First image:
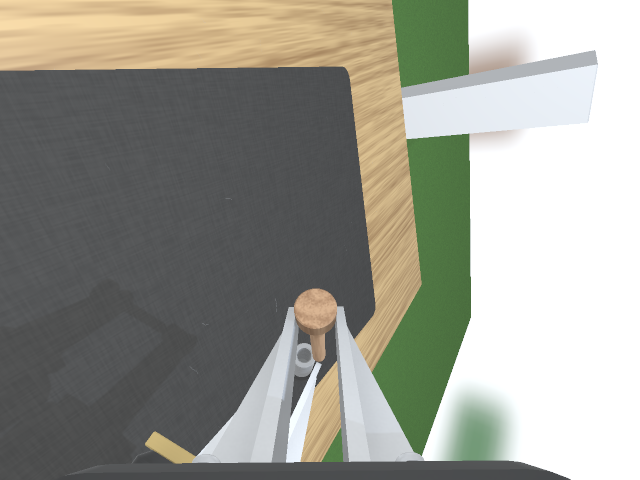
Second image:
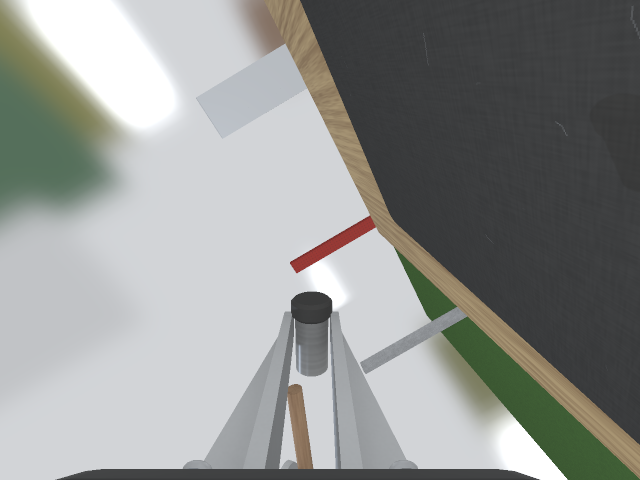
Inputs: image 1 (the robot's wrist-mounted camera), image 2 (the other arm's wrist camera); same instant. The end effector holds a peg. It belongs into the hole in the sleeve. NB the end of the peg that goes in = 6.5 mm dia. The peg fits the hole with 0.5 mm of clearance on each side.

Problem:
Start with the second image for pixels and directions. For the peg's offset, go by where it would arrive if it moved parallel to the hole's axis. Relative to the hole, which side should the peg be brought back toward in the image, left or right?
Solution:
Right
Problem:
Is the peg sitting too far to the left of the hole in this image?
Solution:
Yes
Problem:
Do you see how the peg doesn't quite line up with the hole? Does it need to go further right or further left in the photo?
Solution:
It needs to go further right.
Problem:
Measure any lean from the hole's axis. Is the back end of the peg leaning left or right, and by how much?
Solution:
Right, 6°
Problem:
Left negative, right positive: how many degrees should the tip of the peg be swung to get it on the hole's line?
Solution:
6°
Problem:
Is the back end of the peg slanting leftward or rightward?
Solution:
It slants rightward.
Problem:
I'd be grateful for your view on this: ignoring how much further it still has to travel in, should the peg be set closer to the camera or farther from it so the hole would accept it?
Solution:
closer
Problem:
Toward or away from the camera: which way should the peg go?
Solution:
Toward the camera
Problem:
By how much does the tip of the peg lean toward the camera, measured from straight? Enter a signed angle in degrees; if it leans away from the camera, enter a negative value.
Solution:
-3°
